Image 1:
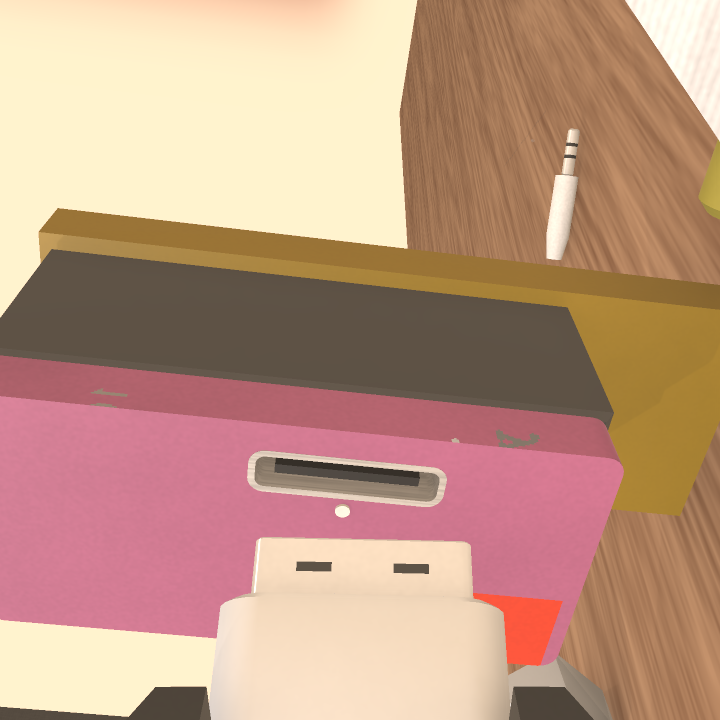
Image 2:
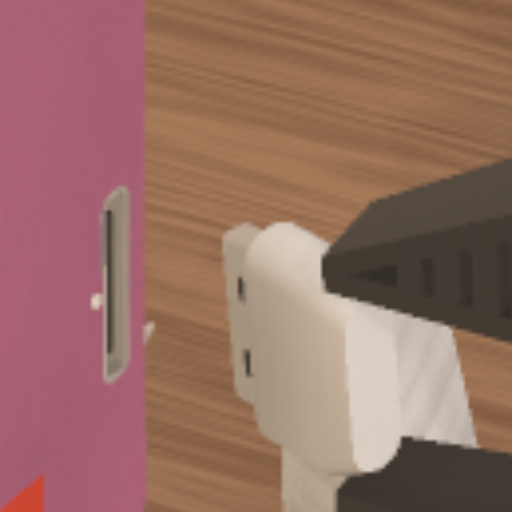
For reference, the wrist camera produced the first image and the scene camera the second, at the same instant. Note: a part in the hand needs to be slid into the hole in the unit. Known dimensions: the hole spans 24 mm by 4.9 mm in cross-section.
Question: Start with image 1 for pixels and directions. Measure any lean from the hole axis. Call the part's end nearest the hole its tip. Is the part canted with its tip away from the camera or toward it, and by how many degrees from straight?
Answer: Tip toward the camera, 24°
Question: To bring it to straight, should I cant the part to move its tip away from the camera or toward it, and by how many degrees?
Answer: Tip away from the camera, 24°
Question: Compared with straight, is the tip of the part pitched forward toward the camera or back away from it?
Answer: The tip is pitched forward toward the camera.
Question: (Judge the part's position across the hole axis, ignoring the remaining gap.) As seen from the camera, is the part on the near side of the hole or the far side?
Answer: near
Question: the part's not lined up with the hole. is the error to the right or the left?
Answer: to the right
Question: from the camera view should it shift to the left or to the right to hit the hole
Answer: to the left
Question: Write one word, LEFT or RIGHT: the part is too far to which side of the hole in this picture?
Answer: RIGHT
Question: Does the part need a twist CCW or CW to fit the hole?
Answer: It needs a 7° twist CW.
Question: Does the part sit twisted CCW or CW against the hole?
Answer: It sits twisted 7° CCW.
